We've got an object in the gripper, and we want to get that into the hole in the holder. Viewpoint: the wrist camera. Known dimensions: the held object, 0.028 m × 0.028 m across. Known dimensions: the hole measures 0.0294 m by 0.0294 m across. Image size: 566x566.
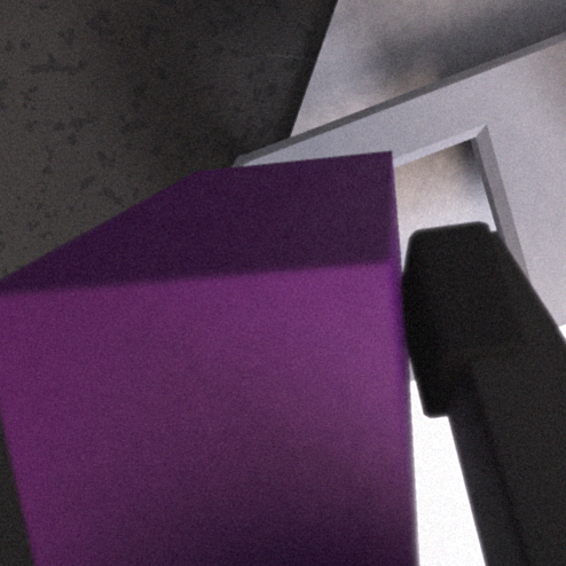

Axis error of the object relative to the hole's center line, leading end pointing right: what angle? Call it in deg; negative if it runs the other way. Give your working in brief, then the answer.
Leading end at [304, 256]
50 mm back along its center line: [242, 390]
If it were straight, that would be at [355, 416]
The difference has a component of 112.6 px left
At about 11.51 px/mm, that's 112.6 / 11.51 = 9.8 mm
Its back end leans asin(9.8 / 50) = 11° that way, so its leading end points right
So: 11
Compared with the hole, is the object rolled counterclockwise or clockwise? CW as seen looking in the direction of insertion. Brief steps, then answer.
Across its leading end, its midline runs from [210, 264] to [400, 248]
Matched to the hole, that would run from [216, 285] to [395, 226]
So it's rolled about 13° clockwise
So: Clockwise
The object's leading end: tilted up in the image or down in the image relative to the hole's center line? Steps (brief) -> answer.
Leading end at [304, 256]
50 mm back along its center line: [242, 390]
If it were straight, that would be at [355, 416]
The difference has a component of 25.0 px up in the image
At about 10.42 px/mm, that's 25.0 / 10.42 = 2.4 mm
Its back end leans asin(2.4 / 50) = 3° that way, so its leading end points down in the image
So: Down
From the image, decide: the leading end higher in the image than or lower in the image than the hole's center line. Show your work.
Leading end at [304, 256], hole at [424, 242]
Gap along the axis ≈ 28.5 mm
Pushed straight in, it lands at [289, 212]
Its miss has a component of 32.6 px up in the image
Scale that way ≈ 5.35 px/mm
Offset = 32.6 / 5.35 = 6.1 mm
So: Higher
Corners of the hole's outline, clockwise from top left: [323, 197], [478, 138], [520, 284], [374, 339]
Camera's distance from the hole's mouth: 15.0 cm
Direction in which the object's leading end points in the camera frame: [0.12, -0.27, 0.96]
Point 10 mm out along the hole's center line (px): [438, 257]
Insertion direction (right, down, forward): [-0.08, -0.32, 0.94]
